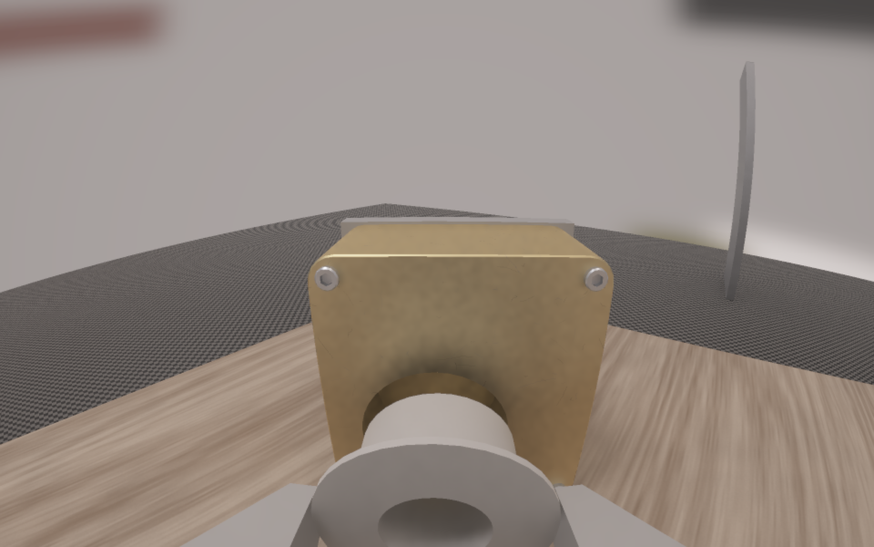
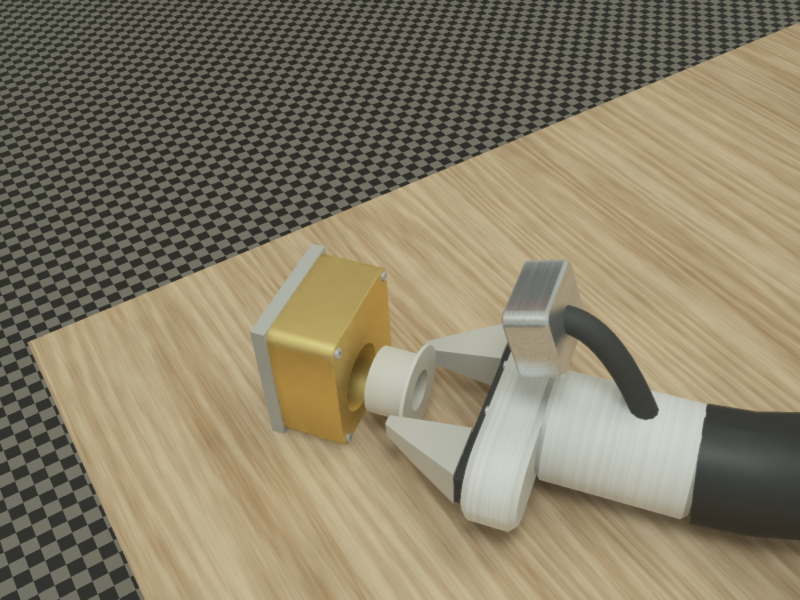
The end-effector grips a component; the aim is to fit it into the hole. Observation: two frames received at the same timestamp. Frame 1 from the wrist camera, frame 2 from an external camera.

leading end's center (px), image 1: (438, 454)
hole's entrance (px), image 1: (435, 434)
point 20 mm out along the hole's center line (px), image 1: (433, 485)
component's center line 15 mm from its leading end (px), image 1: (436, 497)
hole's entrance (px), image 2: (361, 376)
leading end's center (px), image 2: (378, 378)
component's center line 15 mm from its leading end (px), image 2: (402, 385)
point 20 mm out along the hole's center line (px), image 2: (393, 385)
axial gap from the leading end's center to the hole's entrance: 9.9 mm
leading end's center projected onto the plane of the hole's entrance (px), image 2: (362, 374)
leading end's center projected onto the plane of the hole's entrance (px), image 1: (439, 430)

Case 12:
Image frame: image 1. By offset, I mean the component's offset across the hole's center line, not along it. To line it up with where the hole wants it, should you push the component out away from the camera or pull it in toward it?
Push out

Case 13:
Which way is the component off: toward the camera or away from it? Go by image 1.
Toward the camera, 1.2 mm.

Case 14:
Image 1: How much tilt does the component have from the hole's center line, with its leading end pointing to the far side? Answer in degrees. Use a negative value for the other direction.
0

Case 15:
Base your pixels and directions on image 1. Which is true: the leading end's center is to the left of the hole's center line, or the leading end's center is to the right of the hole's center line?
right

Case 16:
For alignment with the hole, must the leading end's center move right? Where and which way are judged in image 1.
no

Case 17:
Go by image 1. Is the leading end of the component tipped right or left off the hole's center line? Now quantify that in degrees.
1° right

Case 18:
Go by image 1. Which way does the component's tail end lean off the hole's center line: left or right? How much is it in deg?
1° left

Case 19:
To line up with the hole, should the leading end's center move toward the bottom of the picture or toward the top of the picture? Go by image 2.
down

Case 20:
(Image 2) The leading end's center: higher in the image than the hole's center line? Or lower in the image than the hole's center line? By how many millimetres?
1.6 mm higher
